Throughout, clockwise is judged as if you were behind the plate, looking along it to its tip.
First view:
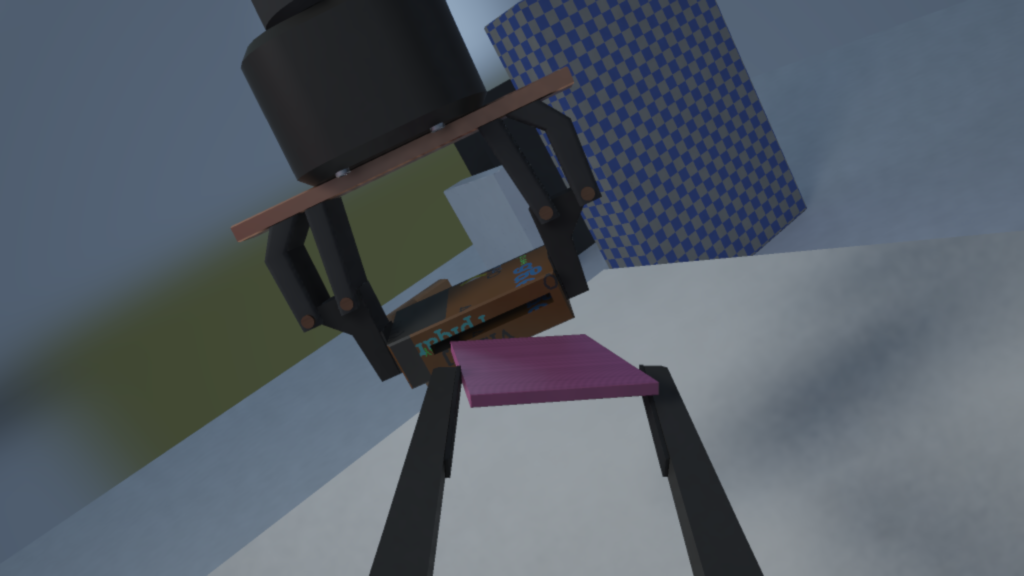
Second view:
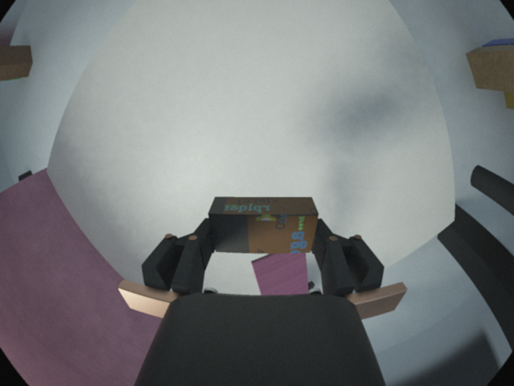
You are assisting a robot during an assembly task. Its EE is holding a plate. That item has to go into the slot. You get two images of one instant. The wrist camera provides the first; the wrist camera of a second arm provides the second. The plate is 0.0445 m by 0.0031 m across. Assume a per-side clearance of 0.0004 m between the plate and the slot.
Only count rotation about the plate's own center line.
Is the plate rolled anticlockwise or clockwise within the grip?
anticlockwise
